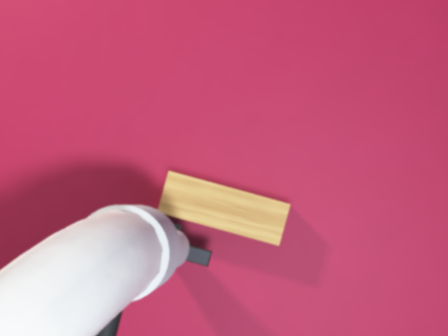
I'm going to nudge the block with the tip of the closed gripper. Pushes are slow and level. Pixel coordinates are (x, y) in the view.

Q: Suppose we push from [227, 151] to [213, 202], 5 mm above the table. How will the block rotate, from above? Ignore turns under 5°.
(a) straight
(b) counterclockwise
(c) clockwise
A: b
